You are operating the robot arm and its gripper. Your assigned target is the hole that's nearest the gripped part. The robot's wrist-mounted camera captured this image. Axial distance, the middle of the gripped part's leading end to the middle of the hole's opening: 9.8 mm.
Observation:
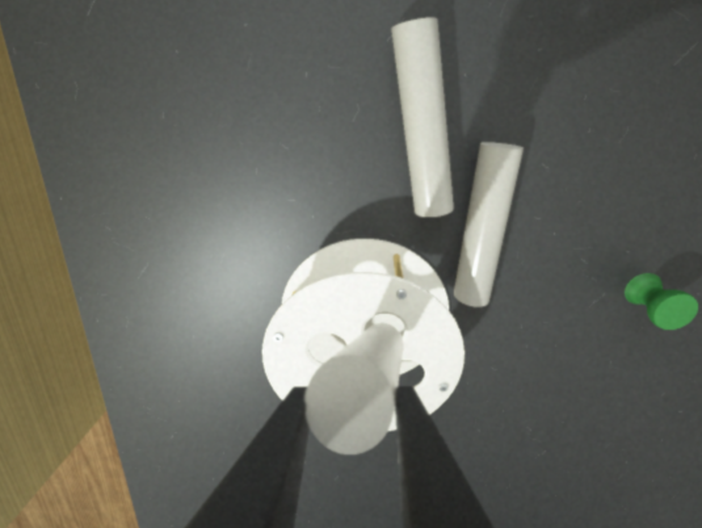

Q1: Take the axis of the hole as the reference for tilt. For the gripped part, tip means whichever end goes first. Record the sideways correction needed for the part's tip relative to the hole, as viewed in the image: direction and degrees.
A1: Left, 5°
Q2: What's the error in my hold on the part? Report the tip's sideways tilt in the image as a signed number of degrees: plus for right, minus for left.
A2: 5°
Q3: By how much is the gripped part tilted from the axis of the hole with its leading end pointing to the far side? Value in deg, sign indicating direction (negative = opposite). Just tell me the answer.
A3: 34
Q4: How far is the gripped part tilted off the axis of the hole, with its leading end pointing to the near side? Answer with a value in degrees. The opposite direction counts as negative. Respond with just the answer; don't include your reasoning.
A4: -34
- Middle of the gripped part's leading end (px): (382, 344)
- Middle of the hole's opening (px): (384, 332)
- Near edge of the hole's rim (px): (383, 315)
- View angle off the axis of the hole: 39°
